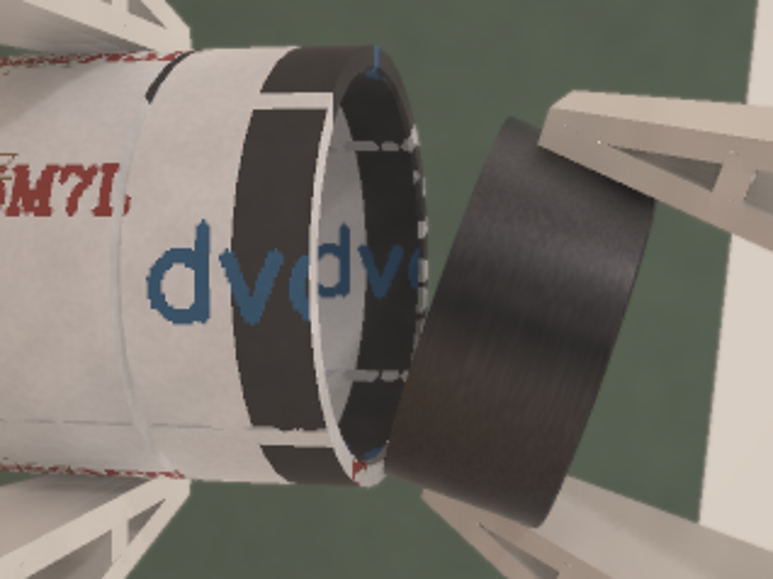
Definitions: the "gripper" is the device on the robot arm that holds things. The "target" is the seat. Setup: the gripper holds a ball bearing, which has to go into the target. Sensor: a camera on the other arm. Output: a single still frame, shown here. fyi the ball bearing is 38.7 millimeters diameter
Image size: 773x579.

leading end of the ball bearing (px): (449, 294)
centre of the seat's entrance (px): (379, 264)
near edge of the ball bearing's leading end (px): (430, 305)
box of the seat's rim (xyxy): [319, 70, 422, 460]
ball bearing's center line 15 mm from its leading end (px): (586, 342)
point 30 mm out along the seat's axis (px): (676, 266)
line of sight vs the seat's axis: 75°
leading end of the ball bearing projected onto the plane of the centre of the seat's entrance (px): (385, 293)

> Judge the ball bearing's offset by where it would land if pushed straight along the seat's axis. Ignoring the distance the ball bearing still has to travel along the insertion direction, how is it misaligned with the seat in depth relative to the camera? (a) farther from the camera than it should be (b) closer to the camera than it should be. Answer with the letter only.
a

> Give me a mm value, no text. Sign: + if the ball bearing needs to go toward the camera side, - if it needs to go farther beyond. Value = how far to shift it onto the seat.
2.5

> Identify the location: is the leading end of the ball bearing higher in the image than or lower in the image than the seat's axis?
lower

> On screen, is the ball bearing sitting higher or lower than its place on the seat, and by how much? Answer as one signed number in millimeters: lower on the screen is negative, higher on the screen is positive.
-3.0 mm

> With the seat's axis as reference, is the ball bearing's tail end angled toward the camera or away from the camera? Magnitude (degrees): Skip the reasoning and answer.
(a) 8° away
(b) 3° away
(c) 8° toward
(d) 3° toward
a

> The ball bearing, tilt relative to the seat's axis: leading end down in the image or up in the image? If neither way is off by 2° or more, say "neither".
up
